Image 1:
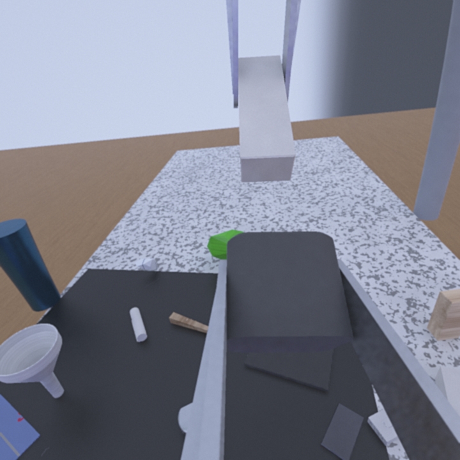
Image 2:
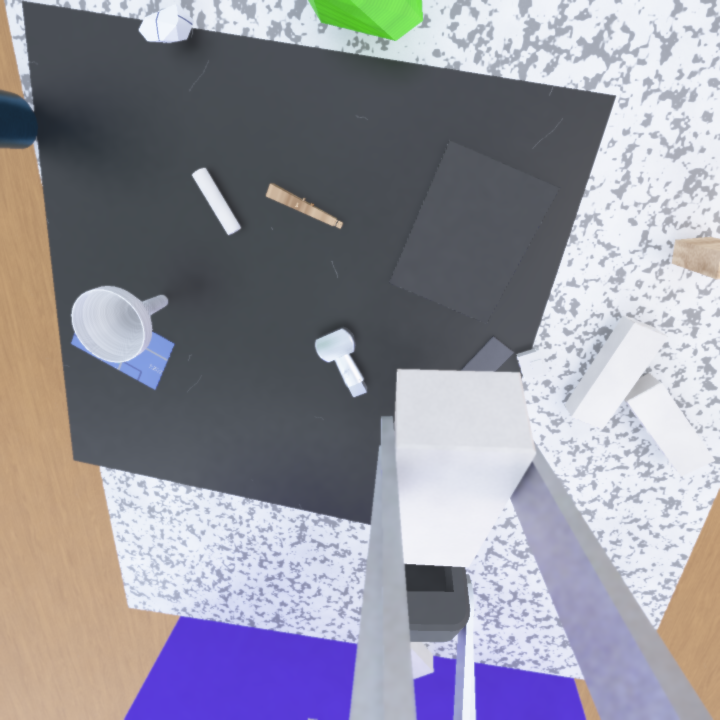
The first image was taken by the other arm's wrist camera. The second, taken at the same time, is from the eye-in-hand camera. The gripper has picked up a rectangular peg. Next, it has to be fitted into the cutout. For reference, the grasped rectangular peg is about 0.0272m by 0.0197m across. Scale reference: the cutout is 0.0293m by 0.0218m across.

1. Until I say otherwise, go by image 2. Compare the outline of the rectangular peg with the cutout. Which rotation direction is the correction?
Counterclockwise
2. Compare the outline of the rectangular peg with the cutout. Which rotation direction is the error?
Clockwise
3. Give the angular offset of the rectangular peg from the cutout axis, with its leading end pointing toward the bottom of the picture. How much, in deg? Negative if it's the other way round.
0
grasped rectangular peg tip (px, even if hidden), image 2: (427, 536)
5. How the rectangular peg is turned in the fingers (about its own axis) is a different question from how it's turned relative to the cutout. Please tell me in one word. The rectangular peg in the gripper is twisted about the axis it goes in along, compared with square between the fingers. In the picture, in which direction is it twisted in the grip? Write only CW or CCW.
CW
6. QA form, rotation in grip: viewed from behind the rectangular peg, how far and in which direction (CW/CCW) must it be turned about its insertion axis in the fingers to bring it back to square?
3° CCW
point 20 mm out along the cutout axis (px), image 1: (269, 218)
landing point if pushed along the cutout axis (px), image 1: (273, 254)
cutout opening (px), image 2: (418, 564)
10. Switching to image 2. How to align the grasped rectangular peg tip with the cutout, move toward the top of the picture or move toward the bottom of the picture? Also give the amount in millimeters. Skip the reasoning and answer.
up, 2 mm
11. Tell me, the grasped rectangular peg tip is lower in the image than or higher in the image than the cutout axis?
lower
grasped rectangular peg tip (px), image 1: (266, 170)
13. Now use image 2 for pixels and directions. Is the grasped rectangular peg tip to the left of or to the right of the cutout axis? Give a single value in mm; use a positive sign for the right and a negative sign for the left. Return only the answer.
0
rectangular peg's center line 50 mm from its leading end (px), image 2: (443, 478)
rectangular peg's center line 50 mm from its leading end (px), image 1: (261, 106)
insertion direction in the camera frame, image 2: [0.03, 0.62, 0.78]
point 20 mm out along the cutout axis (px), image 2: (421, 551)
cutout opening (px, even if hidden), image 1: (273, 256)
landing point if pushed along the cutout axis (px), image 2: (418, 570)
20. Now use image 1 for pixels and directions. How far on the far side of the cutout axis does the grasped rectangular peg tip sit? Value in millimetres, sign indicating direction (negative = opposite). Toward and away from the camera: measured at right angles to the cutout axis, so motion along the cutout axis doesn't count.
-2
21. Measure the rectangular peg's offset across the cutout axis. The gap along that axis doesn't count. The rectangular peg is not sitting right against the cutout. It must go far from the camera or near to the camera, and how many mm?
Far from the camera, by 2 mm.
